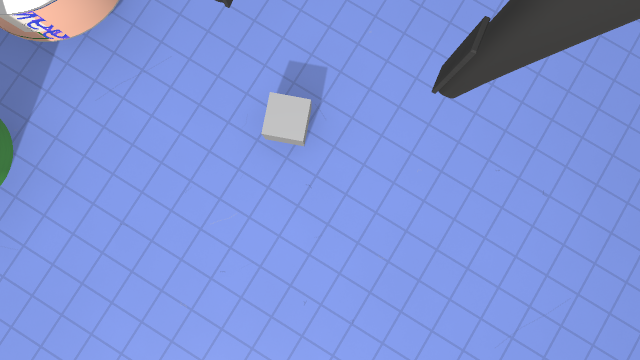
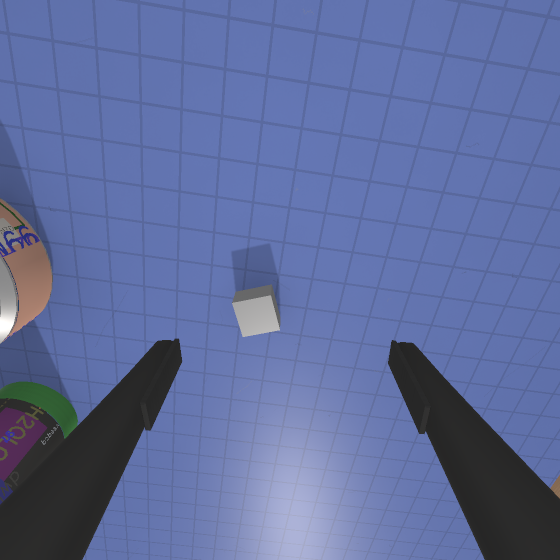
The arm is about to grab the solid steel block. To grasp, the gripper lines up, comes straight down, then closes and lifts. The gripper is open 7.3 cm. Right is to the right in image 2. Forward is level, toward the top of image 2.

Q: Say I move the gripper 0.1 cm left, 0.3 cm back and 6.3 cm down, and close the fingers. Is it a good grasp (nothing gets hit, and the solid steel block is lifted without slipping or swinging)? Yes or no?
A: No

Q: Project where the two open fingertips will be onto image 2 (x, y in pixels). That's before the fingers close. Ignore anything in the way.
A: (213, 284) and (352, 285)
